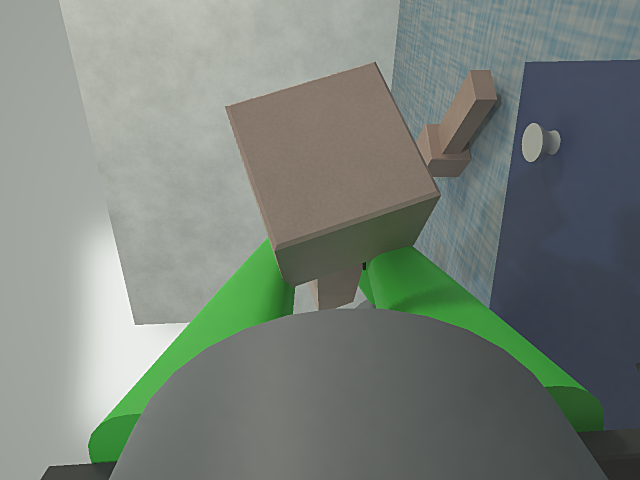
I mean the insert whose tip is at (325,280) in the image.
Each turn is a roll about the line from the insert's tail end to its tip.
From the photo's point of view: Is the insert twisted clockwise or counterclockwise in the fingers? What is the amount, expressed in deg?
Counterclockwise, 16°
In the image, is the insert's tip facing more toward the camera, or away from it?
Away
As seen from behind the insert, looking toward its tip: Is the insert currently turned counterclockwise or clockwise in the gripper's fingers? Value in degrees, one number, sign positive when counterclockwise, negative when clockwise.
16
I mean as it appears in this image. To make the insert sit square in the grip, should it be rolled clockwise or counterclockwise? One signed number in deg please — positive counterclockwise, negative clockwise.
-16
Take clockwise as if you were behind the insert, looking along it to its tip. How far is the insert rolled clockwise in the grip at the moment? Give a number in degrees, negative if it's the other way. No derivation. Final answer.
-16
